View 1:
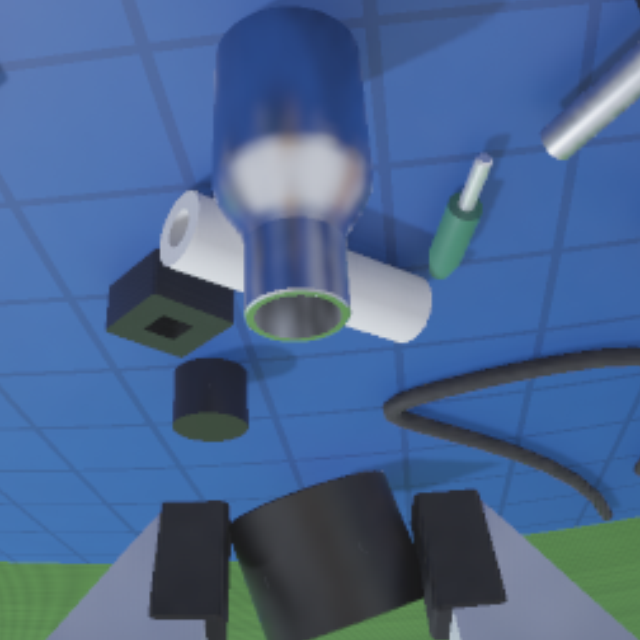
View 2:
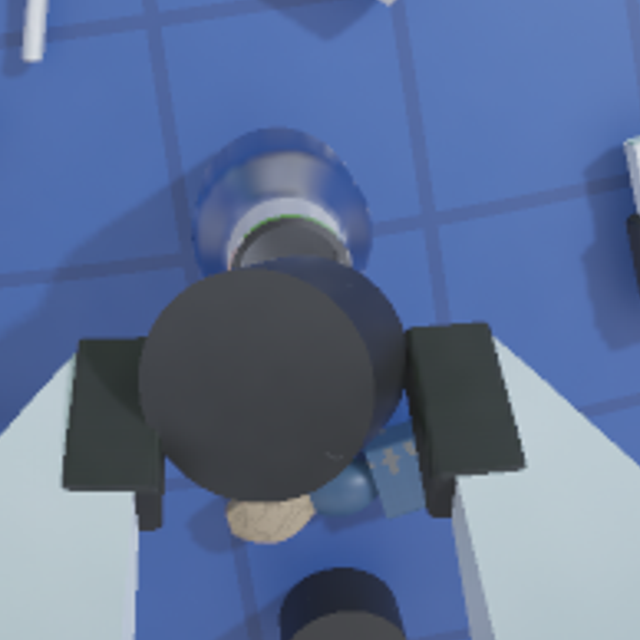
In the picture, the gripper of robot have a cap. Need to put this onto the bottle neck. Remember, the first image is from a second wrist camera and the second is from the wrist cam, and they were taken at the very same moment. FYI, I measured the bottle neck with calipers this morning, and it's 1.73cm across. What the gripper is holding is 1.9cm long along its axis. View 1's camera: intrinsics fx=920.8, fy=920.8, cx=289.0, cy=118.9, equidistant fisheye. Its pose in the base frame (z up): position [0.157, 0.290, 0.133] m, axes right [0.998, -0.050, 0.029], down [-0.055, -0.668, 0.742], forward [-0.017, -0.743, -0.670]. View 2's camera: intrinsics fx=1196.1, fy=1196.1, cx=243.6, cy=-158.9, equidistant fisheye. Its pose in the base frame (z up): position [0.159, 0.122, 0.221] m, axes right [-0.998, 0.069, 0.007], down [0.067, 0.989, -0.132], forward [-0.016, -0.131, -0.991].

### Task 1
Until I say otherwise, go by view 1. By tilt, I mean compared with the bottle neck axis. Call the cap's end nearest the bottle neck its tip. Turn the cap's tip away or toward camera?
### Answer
away
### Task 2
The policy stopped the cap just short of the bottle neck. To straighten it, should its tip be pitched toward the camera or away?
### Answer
Its tip should be pitched away from the camera.
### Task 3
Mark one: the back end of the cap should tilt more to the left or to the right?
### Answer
left
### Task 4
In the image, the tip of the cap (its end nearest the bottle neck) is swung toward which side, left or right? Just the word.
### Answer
left
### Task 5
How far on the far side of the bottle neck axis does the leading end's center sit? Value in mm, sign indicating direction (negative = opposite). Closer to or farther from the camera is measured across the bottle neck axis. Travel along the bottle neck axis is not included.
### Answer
-2
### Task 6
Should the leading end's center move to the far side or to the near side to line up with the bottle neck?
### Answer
Far side
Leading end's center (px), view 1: [305, 501]
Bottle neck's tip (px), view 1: [297, 317]
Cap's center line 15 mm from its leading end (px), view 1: [342, 598]
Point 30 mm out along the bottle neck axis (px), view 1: [304, 494]
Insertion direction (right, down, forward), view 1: [-0.03, -0.74, 0.67]
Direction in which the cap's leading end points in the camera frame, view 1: [-0.33, -0.79, 0.52]
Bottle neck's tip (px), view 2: [290, 275]
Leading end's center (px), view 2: [303, 358]
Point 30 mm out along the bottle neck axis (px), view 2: [302, 335]
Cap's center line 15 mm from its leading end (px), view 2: [265, 381]
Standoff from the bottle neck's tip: 32 mm
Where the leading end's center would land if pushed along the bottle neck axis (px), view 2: [290, 291]
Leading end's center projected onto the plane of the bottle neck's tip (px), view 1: [298, 310]
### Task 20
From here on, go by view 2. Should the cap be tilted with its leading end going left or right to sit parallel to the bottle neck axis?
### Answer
Left
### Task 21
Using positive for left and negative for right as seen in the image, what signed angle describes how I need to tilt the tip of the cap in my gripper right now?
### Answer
18°
